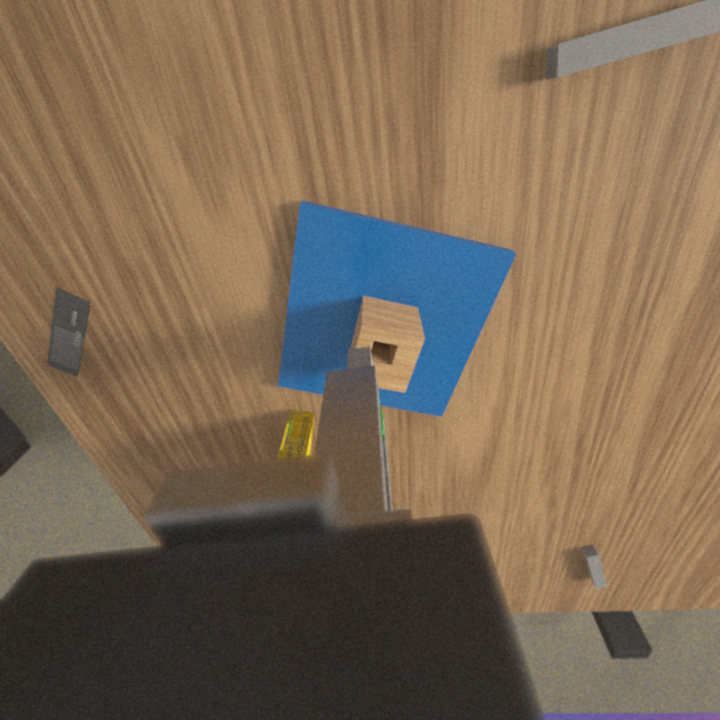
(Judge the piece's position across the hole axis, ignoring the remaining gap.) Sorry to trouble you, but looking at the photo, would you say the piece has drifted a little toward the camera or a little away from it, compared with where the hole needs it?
toward
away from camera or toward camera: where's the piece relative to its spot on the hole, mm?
toward camera, 3 mm
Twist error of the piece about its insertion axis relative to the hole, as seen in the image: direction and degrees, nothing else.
counterclockwise 21°
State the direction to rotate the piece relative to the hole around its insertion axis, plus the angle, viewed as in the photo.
clockwise, 21°
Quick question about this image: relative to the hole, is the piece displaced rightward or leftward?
It's displaced leftward.
